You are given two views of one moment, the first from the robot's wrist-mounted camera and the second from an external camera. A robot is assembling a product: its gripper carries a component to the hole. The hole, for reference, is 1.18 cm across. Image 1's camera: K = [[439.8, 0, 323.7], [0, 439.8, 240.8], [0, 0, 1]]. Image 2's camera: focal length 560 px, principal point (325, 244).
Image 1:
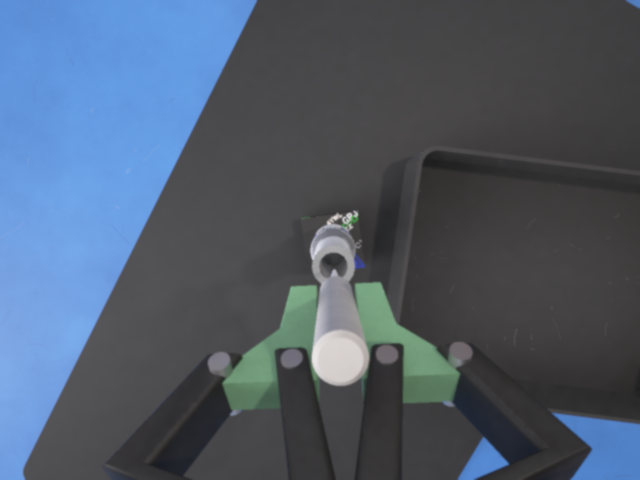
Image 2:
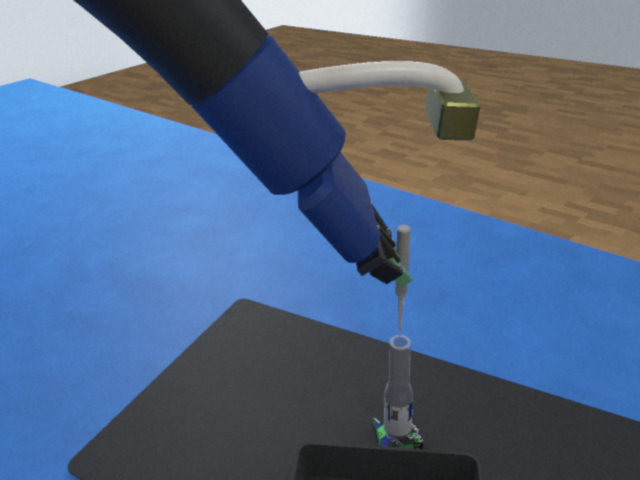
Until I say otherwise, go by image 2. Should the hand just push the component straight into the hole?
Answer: Yes. It's lined up and straight, so guide it straight in.
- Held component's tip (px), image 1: (334, 270)
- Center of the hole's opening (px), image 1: (333, 266)
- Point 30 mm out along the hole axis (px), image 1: (333, 279)
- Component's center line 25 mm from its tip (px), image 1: (335, 281)
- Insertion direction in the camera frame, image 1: [0.02, -0.09, 1.00]
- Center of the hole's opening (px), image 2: (400, 342)
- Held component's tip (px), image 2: (399, 335)
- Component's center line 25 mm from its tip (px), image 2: (400, 311)
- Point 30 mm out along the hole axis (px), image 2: (401, 313)
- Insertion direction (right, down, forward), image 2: [0.05, 0.84, 0.53]
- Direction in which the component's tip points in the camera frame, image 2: [0.04, 0.84, 0.54]
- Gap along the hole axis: 6.8 mm
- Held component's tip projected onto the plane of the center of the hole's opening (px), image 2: (399, 342)
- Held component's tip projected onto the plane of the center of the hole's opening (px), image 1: (334, 268)
